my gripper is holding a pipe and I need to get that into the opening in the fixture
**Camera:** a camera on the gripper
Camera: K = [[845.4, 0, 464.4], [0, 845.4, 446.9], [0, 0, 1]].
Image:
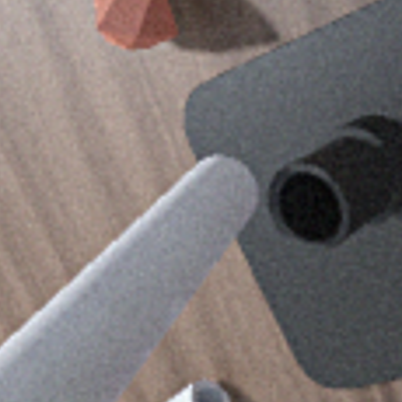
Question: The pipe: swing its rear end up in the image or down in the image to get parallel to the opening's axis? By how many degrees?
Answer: 8 degrees up
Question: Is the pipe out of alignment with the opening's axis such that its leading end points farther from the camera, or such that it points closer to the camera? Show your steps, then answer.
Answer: If it were straight, the pipe would be seen about 39° from end-on
It's seen about 22° from end-on
Its rear end leans 39 - 22 = 17° closer to the camera, so its leading end points farther from the camera
Answer: Farther
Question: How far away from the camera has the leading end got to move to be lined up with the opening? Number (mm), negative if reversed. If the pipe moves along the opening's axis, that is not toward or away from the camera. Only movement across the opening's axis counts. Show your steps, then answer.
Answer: Leading end at (224, 190), opening at (307, 209)
Gap along the axis ≈ 2.5 mm
Pushed straight in, it lands at (231, 187)
Its miss has a component of 54.9 px farther from the camera
Scale that way ≈ 3.83 px/mm
Offset = 54.9 / 3.83 = 14.3 mm
Answer: -14.3
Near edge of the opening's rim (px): (333, 195)
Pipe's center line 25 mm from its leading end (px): (190, 228)
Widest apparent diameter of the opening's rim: 74 px
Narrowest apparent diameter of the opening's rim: 57 px
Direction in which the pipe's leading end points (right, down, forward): [0.01, -0.54, 0.84]
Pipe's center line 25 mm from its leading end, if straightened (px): (149, 229)
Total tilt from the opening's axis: 19 degrees
